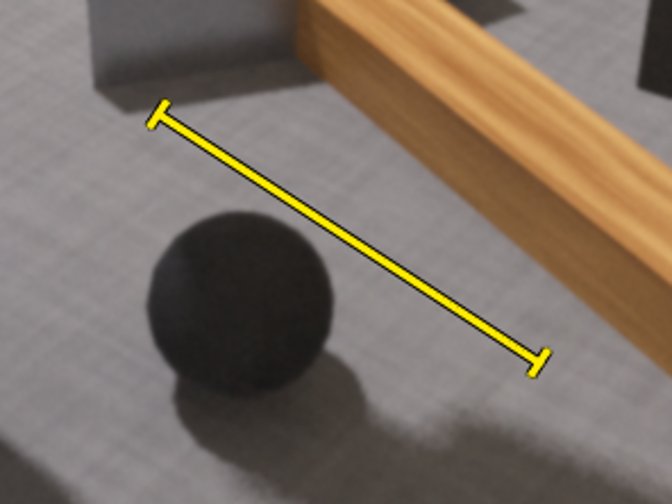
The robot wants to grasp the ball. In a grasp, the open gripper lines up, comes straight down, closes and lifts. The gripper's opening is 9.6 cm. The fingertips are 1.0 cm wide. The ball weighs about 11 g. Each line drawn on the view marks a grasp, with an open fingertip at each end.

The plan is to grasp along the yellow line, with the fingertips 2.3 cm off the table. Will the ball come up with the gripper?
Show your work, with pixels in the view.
Open fingertips: [158, 114] and [539, 362]
Way in: clear.
Between the pads: nothing. They close 0.1 cm to the side of it.
Answer: No
